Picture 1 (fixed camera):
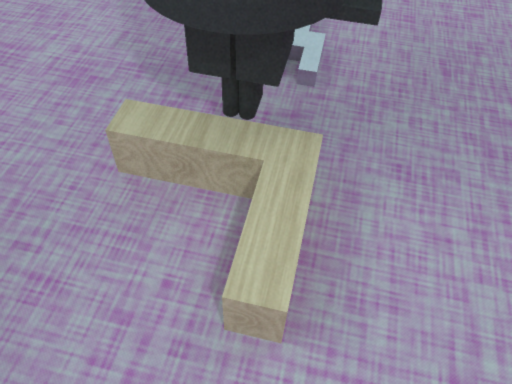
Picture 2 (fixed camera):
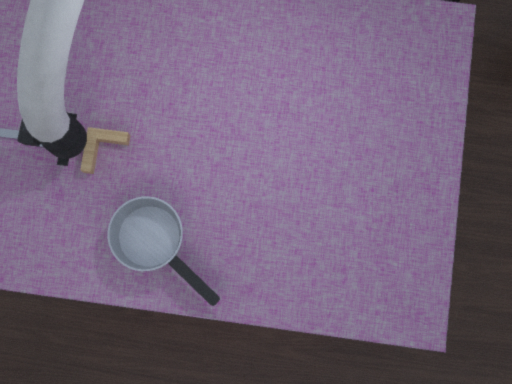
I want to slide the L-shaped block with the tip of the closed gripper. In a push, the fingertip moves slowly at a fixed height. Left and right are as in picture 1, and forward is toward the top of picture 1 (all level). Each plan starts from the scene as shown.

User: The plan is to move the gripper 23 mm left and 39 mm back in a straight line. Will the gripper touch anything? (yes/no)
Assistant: yes

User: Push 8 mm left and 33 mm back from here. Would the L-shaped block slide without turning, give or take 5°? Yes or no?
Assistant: No

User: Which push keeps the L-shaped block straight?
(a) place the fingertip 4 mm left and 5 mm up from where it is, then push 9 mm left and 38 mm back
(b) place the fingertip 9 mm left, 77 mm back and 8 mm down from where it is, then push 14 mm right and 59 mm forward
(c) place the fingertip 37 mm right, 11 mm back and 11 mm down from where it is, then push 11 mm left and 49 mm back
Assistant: (b)

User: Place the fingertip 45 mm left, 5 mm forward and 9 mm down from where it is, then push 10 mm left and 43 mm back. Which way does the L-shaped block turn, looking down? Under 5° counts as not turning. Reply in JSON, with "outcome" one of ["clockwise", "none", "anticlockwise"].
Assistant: {"outcome": "anticlockwise"}

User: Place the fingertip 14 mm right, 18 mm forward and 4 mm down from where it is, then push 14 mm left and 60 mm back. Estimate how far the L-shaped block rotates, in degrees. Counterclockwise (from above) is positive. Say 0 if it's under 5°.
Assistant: 0

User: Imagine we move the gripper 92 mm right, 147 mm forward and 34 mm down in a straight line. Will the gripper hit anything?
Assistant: Yes

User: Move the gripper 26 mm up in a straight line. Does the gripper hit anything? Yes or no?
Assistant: No

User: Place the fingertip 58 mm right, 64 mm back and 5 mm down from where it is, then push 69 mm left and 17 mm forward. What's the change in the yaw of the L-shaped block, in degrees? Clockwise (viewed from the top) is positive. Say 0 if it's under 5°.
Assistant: 0

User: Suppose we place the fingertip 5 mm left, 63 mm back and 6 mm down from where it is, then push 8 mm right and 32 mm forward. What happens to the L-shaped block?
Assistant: It slides along with almost no turn.

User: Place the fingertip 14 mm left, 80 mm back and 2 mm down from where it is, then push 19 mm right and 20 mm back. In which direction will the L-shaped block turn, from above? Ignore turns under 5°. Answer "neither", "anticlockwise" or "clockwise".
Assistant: anticlockwise

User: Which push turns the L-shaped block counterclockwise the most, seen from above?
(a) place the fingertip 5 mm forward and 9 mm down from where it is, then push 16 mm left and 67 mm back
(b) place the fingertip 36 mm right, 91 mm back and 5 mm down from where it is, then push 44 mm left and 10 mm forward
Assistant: (a)
